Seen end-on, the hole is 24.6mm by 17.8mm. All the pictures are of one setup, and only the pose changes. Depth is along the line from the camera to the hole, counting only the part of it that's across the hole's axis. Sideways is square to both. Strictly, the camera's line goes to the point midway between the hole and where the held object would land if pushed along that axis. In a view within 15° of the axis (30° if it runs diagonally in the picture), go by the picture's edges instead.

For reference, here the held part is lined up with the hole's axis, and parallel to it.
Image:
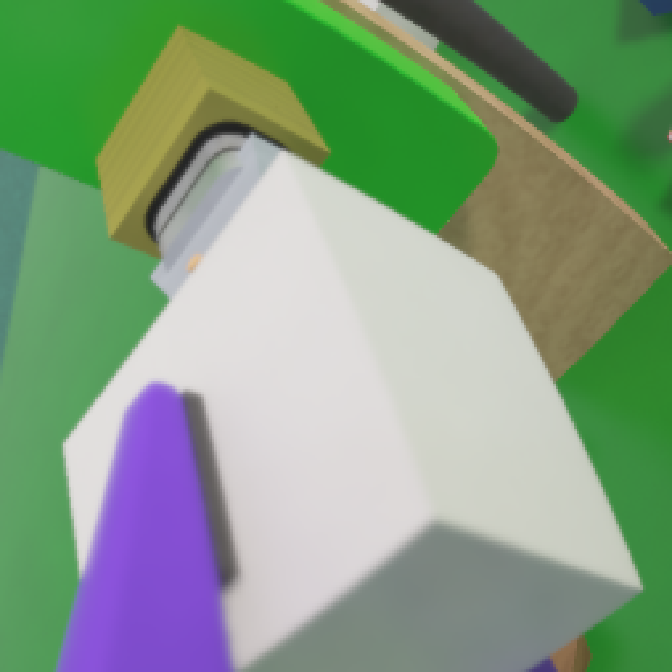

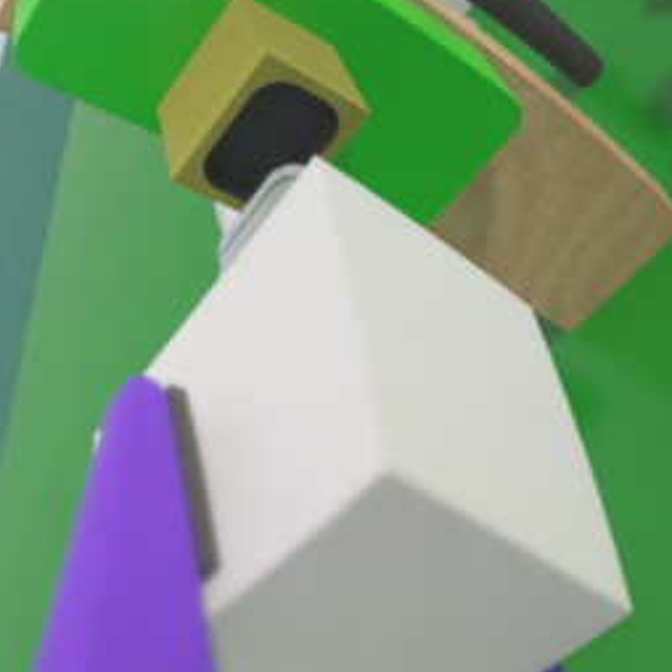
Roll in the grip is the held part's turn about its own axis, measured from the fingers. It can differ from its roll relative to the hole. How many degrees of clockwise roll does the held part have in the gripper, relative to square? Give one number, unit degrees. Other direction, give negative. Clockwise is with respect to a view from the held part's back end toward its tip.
0.4

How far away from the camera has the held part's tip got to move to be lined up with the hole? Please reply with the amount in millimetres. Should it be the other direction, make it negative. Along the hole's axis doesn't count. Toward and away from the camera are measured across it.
-2.1

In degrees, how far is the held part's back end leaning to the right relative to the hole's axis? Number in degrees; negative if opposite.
-3.6

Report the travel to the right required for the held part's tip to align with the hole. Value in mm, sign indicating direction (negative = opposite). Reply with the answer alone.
2.4

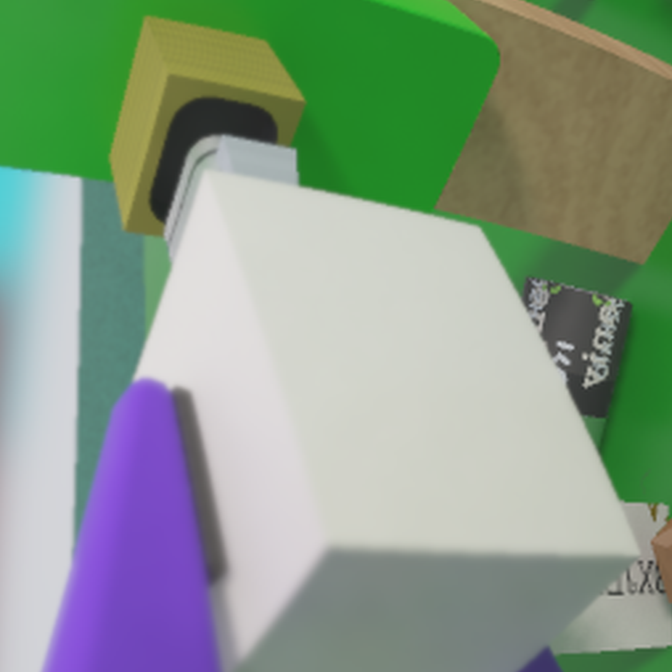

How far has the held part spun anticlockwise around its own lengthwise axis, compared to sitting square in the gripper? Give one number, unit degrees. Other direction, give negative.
16.2

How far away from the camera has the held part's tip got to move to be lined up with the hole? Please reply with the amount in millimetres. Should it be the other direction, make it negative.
-0.5

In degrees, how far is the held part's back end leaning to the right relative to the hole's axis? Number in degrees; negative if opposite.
0.0

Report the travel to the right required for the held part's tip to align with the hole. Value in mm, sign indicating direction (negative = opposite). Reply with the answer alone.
0.4

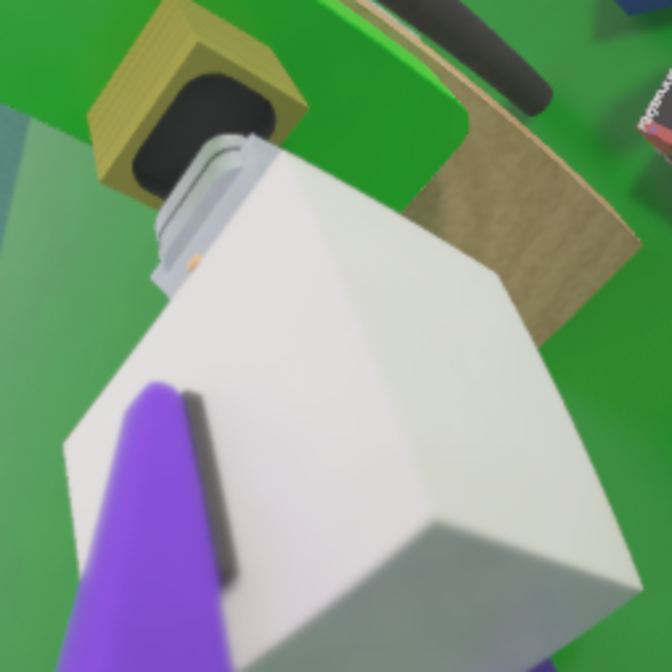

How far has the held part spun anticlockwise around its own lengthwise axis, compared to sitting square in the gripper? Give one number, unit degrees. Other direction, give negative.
0.0

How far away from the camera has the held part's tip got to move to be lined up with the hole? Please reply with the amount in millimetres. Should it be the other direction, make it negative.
-2.2

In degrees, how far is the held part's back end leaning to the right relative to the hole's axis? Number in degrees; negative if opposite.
0.0
